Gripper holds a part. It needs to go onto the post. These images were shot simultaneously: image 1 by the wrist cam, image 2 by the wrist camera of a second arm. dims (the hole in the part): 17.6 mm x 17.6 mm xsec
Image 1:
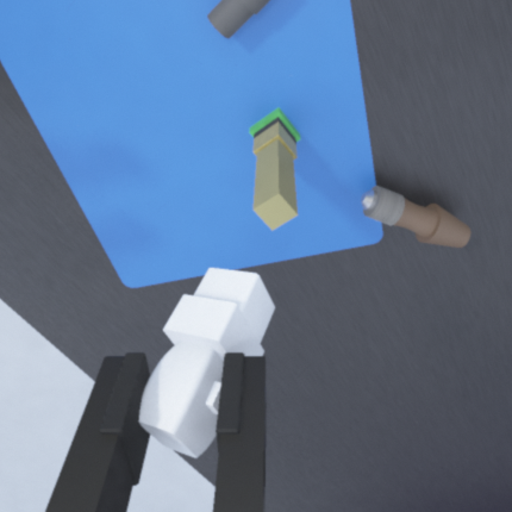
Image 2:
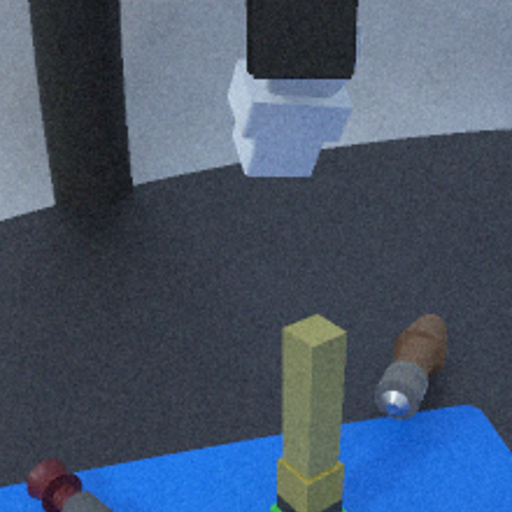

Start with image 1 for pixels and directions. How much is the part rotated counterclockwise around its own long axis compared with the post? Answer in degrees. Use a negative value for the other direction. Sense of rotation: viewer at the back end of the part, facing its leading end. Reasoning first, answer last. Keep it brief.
Across its leading end, its midline runs from (218, 284) to (267, 291)
Matched to the post, that would run from (223, 290) to (262, 284)
So it's rolled about 21° clockwise
So: -21
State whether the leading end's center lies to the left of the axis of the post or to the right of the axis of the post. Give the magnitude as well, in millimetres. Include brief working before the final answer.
Leading end at (242, 287), post at (275, 212)
Gap along the axis ≈ 71.2 mm
Pushed straight on, it lands at (251, 186)
Its miss has a component of 25.4 px left
Scale that way ≈ 2.0 px/mm
Offset = 25.4 / 2.0 = 12.7 mm
So: left, 12.7 mm
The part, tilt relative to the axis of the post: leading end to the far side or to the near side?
near side
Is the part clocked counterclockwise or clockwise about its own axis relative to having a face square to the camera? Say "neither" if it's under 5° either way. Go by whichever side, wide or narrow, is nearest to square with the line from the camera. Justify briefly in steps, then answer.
Across its leading end, its midline runs from (218, 284) to (267, 291)
Square to the camera, that would run from (216, 275) to (268, 300)
So it's rolled about 35° counterclockwise
So: counterclockwise
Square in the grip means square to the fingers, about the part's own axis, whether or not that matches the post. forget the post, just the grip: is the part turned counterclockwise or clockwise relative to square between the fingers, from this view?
counterclockwise
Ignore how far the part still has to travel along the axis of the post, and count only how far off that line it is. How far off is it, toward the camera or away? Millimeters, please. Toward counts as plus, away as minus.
+15.1 mm
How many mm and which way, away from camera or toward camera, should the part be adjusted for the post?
15.1 mm away from the camera.
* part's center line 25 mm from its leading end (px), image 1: (211, 351)
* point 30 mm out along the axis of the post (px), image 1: (275, 249)
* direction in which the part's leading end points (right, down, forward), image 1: [0.35, -0.67, 0.65]
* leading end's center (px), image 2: (270, 154)
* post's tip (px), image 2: (315, 330)
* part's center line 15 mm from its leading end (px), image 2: (283, 117)
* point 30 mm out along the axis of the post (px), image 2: (317, 256)
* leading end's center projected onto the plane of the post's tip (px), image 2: (272, 348)
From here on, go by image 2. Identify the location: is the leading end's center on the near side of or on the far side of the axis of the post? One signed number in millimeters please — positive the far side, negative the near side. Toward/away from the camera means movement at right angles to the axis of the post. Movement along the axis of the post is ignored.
-12.7
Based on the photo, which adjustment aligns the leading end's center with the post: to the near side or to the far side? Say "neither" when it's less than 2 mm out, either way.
far side
